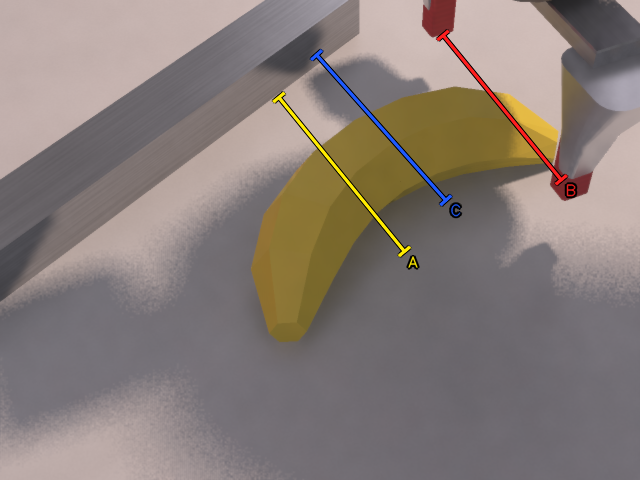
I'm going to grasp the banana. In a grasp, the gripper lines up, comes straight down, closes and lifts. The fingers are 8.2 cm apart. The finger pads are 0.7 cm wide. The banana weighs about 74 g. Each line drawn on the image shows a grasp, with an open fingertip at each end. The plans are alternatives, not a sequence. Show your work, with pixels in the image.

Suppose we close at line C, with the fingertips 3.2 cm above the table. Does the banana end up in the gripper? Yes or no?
Open fingertips: (316, 55) and (445, 200)
Way in: clear.
Between the pads: nothing. They close 0.3 cm short of it.
Answer: No

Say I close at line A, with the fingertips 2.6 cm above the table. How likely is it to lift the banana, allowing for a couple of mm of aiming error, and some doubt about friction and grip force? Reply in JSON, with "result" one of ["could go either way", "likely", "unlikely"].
Open fingertips: (278, 97) and (404, 251)
Way in: clear.
The fingers overlap it by 0.4 cm from their tips.
They meet a corner or a slope.
That's too steep for friction to hold.
Answer: {"result": "unlikely"}
